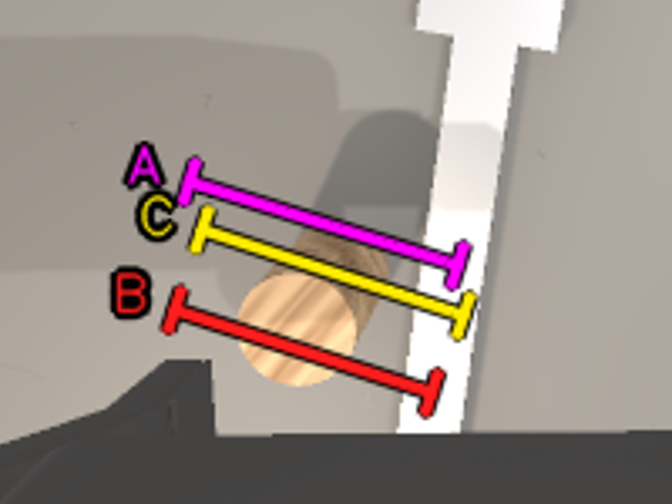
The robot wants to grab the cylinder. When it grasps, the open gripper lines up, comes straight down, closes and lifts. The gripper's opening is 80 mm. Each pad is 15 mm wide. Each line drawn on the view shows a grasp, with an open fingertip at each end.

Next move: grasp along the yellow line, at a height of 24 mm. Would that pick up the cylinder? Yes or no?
Yes
